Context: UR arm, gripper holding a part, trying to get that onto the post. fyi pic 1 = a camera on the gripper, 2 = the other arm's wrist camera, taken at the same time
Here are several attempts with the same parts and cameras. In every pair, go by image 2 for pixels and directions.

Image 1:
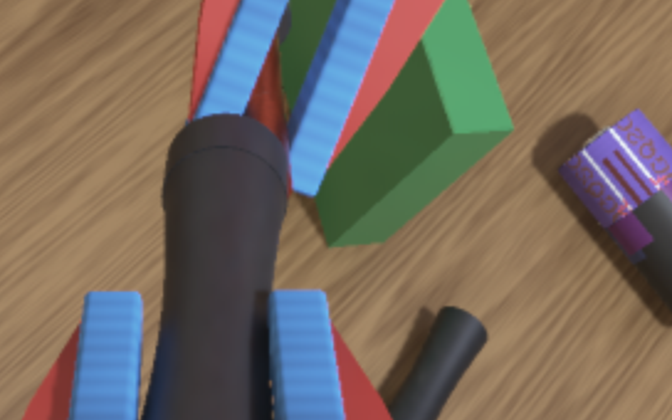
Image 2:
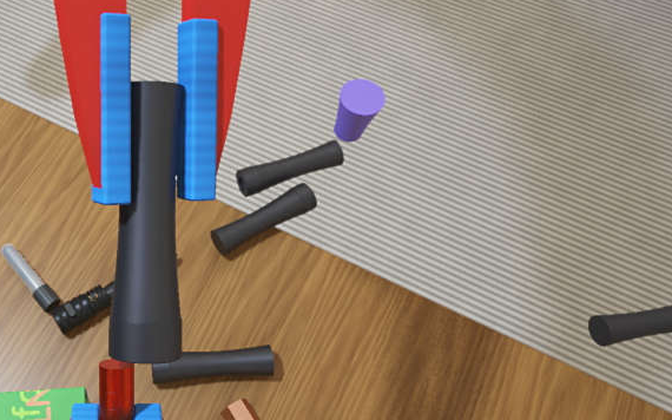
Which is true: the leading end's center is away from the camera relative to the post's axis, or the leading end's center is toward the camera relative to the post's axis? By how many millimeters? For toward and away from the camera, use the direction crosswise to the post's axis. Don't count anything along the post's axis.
Toward, 2 mm

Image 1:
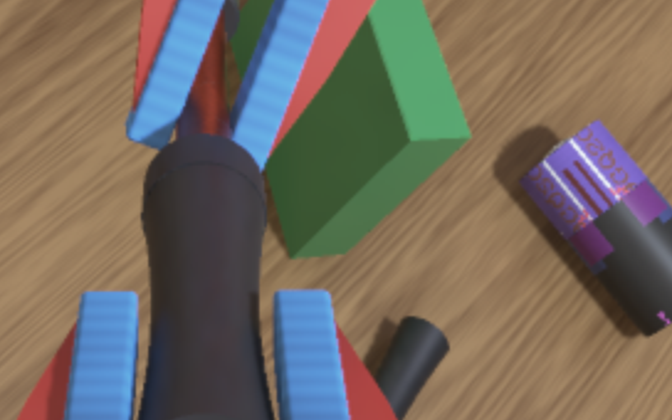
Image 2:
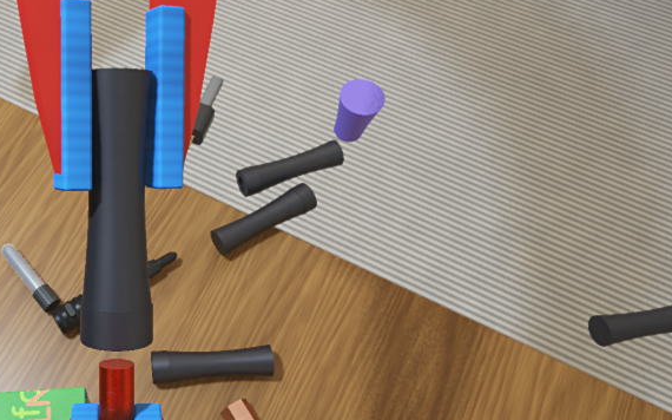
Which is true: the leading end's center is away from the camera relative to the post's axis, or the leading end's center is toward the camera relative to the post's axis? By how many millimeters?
0 mm

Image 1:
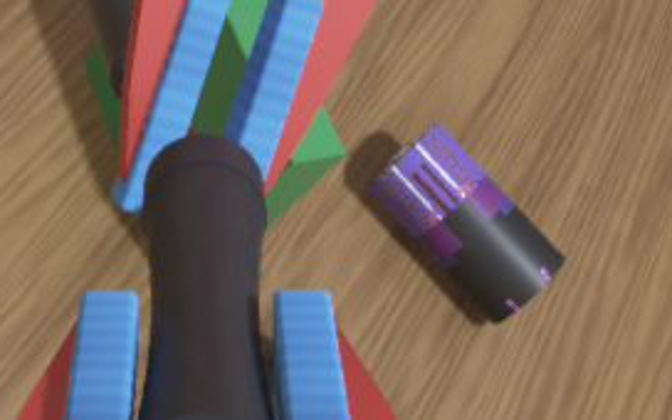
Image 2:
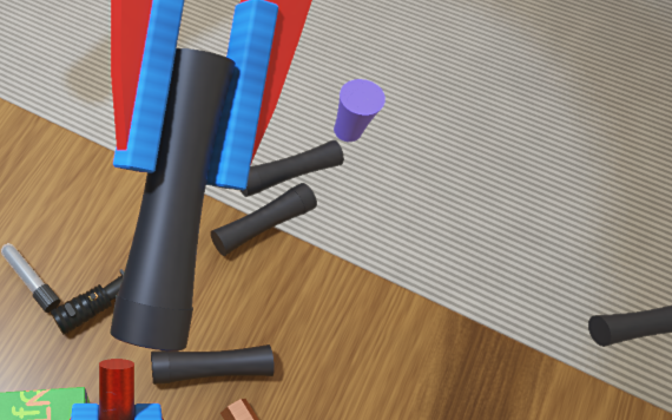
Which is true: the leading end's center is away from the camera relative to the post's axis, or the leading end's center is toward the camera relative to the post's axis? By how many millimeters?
Toward, 11 mm

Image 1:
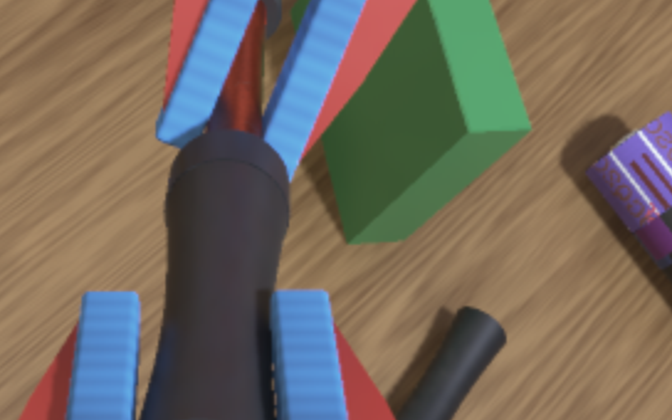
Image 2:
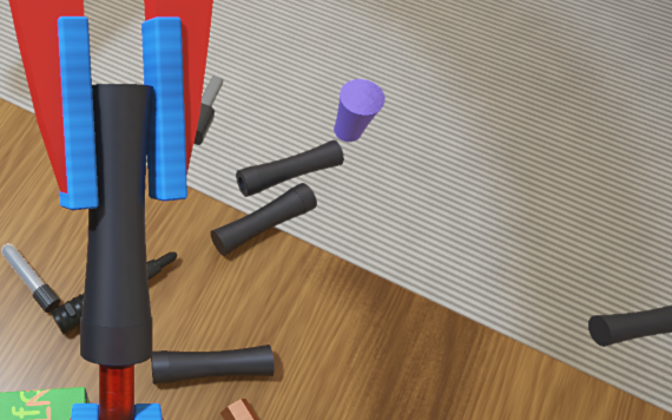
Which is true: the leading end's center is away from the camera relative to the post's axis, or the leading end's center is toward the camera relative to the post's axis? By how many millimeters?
0 mm

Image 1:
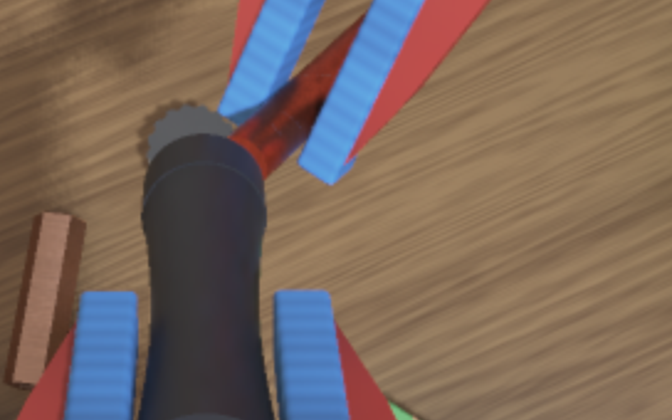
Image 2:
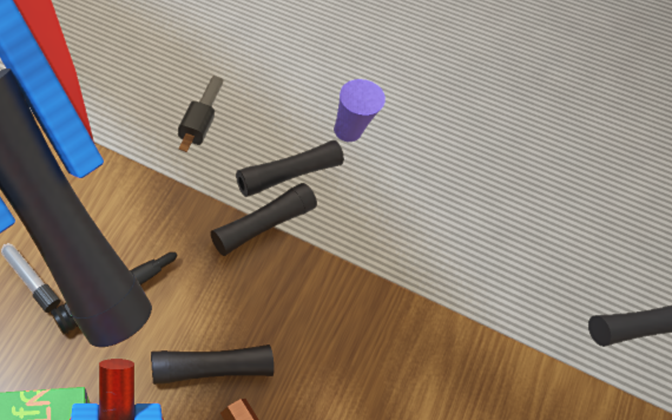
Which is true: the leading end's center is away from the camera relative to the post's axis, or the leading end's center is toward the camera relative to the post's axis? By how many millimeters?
Toward, 1 mm
